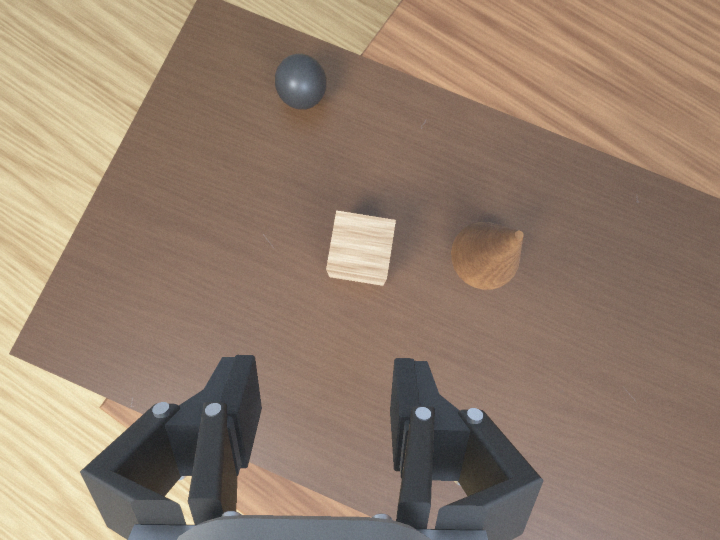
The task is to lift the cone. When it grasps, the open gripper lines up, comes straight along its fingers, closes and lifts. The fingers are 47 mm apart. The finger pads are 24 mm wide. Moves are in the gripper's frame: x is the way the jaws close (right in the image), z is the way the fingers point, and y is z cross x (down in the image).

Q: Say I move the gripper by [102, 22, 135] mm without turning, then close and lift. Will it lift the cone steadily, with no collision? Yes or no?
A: Yes

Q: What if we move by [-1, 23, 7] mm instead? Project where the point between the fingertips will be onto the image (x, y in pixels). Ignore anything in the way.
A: [325, 413]

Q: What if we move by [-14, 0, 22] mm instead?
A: [294, 342]

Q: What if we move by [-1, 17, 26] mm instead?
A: [328, 365]

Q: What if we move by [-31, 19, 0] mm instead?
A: [244, 418]
